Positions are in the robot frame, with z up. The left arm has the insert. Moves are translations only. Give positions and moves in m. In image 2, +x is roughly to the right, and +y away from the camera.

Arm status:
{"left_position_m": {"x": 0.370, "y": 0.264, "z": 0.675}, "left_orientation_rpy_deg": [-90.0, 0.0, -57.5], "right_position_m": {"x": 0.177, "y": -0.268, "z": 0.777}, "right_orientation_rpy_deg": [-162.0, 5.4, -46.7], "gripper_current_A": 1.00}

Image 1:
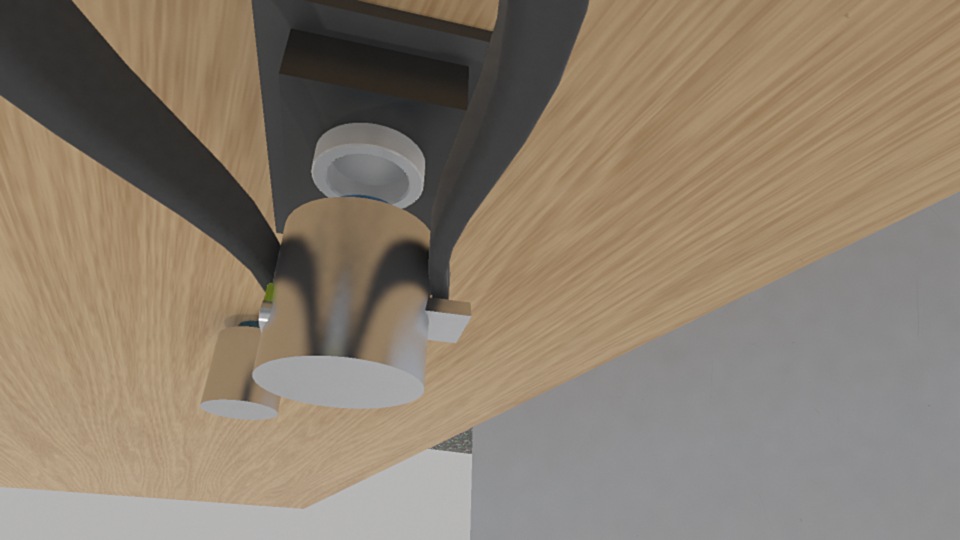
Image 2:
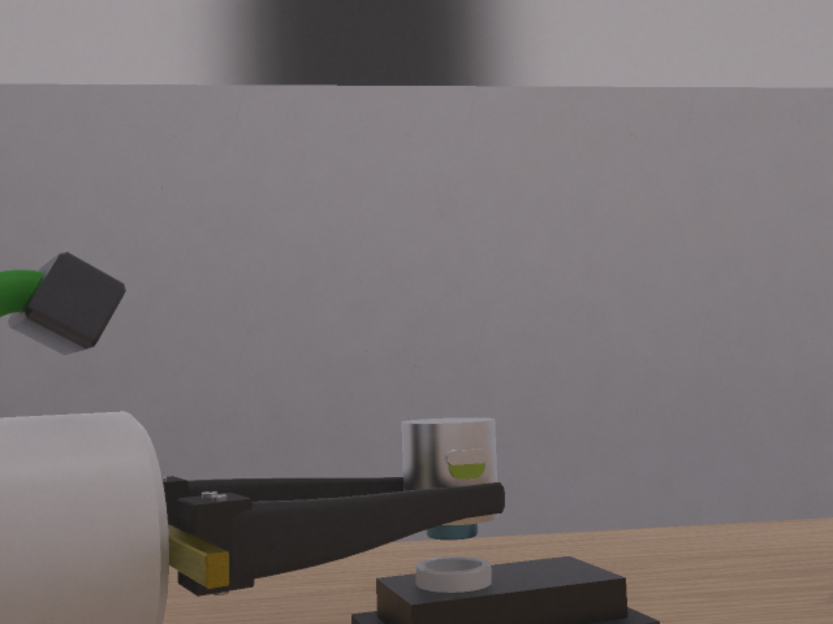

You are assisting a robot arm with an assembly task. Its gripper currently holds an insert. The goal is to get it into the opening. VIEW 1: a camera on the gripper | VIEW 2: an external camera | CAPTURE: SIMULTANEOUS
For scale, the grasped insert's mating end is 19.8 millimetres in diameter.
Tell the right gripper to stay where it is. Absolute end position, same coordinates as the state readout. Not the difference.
{"x": 0.177, "y": -0.268, "z": 0.777}
